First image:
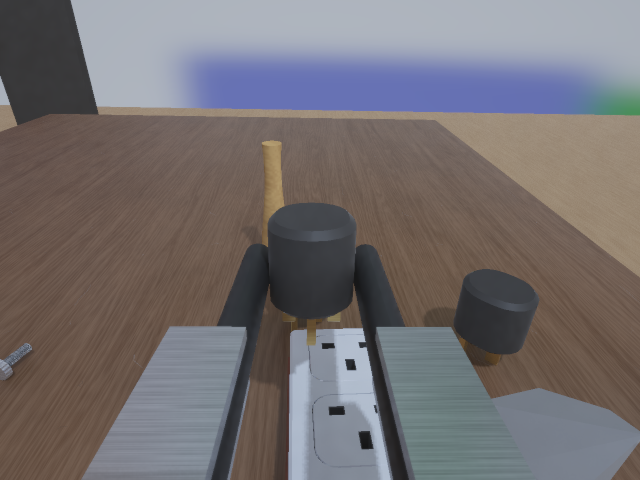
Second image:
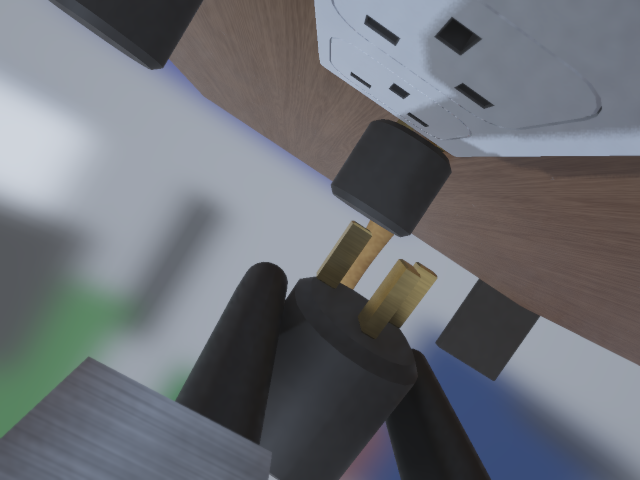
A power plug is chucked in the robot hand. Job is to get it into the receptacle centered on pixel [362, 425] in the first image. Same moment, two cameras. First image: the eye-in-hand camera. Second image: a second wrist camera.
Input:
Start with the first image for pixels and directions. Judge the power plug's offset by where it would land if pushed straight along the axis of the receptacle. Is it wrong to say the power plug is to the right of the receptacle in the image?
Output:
Yes
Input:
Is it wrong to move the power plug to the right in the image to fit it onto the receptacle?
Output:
No
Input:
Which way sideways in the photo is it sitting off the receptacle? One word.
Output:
left
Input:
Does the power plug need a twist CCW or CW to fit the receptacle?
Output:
It needs a 3° twist CCW.
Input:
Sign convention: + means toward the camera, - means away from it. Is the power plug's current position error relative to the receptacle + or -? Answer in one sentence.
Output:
The error is -.
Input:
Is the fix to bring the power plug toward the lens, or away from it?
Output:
Toward the lens, 20.4 mm.
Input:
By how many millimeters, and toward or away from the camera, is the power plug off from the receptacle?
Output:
20.4 mm away from the camera.
